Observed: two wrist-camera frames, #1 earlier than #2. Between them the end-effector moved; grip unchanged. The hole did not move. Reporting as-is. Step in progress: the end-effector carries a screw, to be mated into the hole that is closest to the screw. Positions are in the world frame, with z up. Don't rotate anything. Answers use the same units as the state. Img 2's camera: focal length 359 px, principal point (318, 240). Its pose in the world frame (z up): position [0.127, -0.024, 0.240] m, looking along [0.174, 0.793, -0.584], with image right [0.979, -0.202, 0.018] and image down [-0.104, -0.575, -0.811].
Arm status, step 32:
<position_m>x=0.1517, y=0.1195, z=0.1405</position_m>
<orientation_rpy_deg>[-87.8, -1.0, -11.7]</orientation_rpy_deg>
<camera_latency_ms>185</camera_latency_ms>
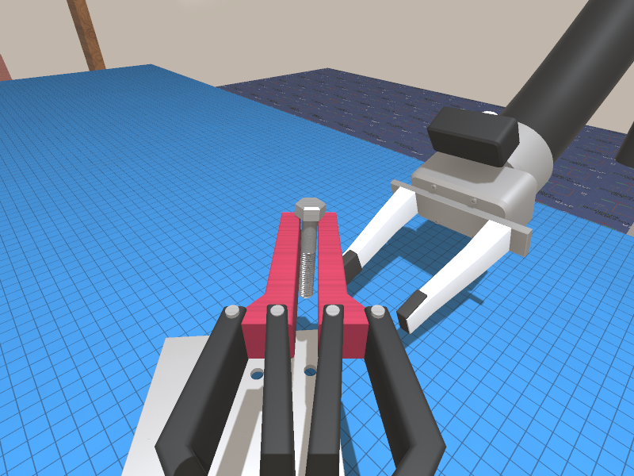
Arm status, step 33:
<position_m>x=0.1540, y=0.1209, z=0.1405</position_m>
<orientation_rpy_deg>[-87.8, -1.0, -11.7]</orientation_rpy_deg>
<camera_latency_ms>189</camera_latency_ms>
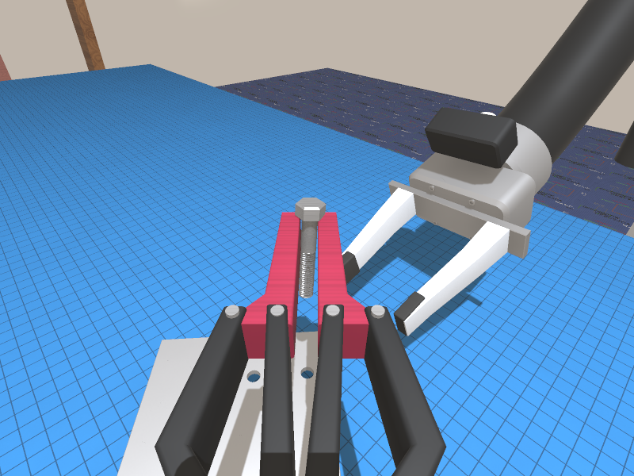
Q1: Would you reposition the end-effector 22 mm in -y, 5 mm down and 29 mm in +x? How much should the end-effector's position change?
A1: x=0.0290, y=-0.0220, z=-0.0050
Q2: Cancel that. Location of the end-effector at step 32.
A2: x=0.1517, y=0.1195, z=0.1405
